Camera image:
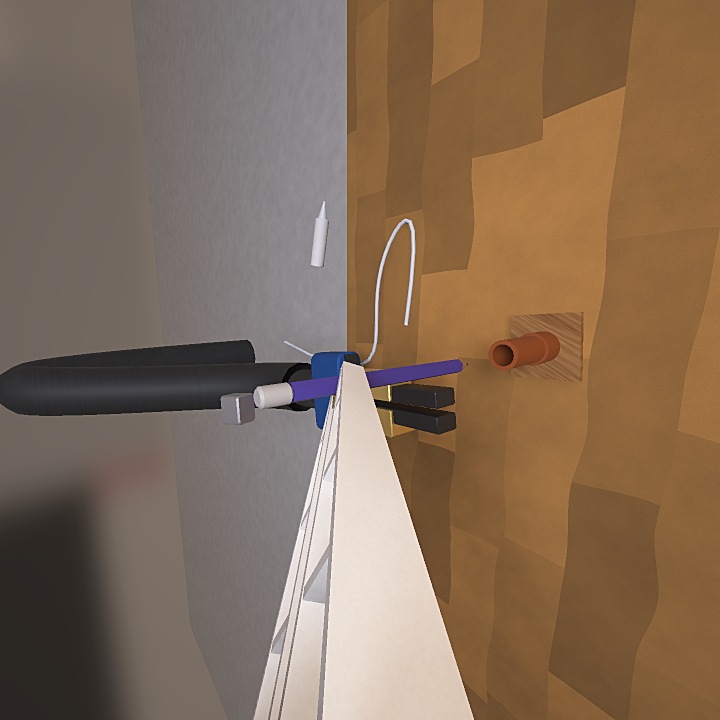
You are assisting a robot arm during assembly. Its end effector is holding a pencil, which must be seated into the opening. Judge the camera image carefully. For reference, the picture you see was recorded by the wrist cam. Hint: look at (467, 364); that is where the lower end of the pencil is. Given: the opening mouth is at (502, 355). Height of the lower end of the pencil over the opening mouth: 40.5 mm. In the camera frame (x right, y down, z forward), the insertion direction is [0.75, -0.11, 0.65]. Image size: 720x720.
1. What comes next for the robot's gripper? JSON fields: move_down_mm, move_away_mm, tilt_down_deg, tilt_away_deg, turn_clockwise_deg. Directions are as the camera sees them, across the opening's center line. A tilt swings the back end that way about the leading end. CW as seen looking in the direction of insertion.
{"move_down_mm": -0.9, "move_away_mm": -0.6, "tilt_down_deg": 2, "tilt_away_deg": -2, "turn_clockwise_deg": 0}
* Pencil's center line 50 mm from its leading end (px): (405, 374)
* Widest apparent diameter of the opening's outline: 22 px
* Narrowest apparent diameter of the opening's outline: 21 px
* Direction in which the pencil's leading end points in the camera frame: [0.78, -0.09, 0.62]
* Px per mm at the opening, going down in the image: 1.6
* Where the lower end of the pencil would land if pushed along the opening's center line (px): (502, 356)
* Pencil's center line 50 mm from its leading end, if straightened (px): (408, 377)
